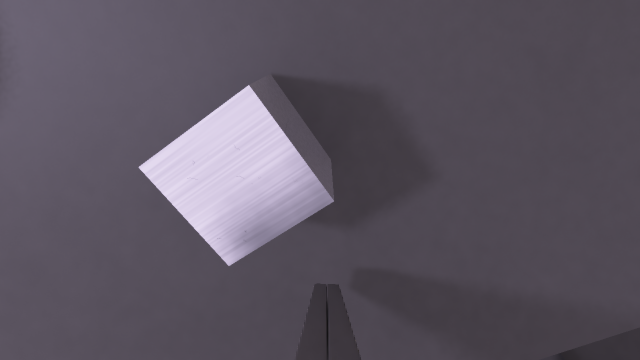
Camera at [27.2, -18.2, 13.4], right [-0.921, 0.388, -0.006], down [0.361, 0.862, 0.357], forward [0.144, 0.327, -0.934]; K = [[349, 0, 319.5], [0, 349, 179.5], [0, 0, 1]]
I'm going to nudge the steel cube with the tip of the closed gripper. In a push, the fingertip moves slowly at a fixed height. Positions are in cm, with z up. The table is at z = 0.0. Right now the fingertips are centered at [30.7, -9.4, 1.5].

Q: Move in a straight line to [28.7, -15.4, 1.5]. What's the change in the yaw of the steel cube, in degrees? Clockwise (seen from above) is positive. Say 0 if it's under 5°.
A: -38

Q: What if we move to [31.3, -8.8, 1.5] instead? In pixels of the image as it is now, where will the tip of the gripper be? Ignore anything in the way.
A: [316, 306]

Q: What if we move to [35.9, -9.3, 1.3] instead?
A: [217, 326]
